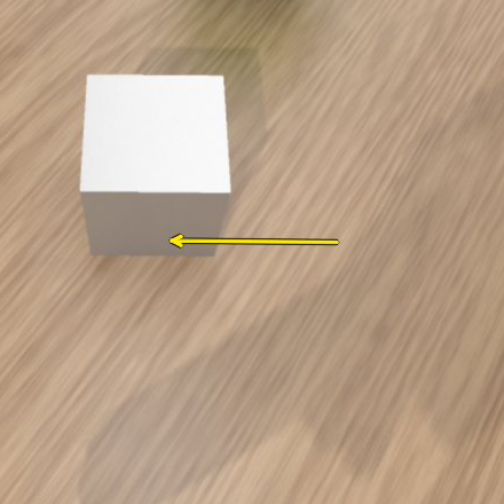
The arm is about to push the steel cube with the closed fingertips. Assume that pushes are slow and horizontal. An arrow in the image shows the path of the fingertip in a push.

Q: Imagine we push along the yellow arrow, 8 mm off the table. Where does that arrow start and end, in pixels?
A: From [336, 242] to [172, 240]

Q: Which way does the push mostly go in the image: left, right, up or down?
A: left

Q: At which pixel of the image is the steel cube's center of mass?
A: [153, 169]

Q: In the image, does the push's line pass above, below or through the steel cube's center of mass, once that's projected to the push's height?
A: Below it

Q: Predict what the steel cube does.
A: It slides, and turns clockwise by about 35° (seen from above).
